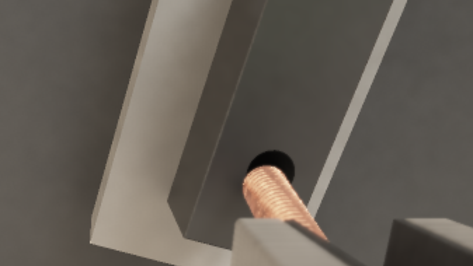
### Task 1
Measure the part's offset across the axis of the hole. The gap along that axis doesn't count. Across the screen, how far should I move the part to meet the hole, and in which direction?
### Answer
2.5 mm to the right
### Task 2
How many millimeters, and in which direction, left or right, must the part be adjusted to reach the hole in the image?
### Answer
2.5 mm, right
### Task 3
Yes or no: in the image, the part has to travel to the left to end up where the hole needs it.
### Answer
No
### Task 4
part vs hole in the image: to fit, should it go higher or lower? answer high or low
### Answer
high
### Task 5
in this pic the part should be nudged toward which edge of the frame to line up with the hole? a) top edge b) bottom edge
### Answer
a
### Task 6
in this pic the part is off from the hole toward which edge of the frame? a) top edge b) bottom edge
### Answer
b
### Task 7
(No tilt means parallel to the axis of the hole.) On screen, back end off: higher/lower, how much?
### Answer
Lower, 9.7°
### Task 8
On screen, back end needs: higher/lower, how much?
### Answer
Higher, 9.7°
